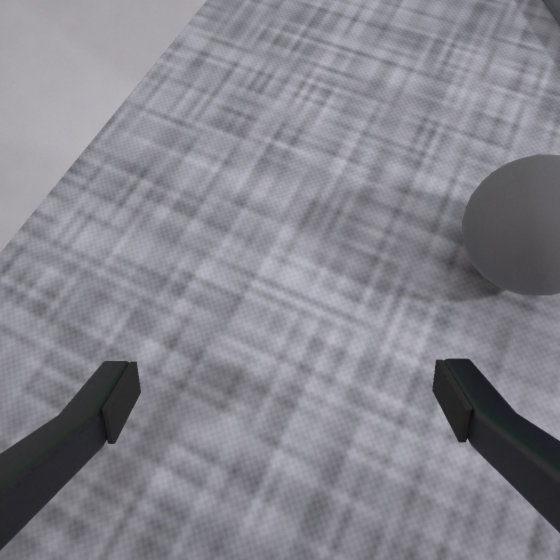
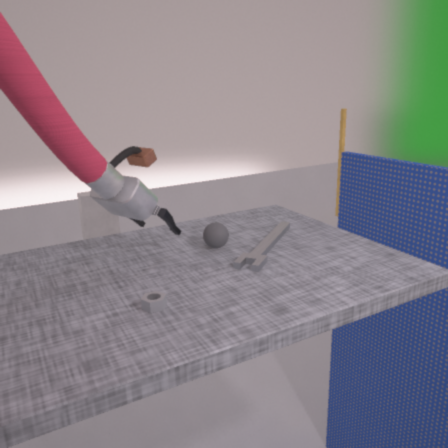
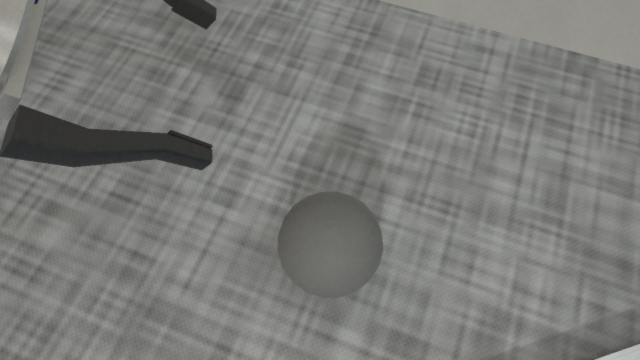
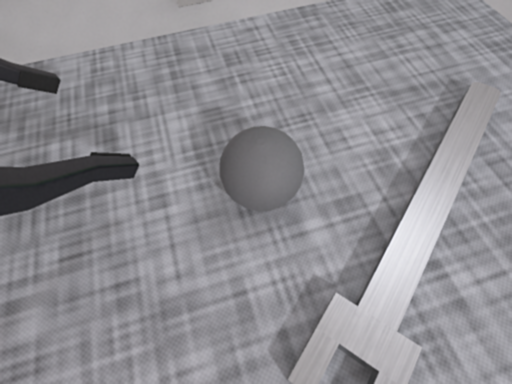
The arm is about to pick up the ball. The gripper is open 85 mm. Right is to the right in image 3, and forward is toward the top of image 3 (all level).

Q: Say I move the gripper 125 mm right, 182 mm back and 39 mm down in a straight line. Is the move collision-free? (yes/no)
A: no
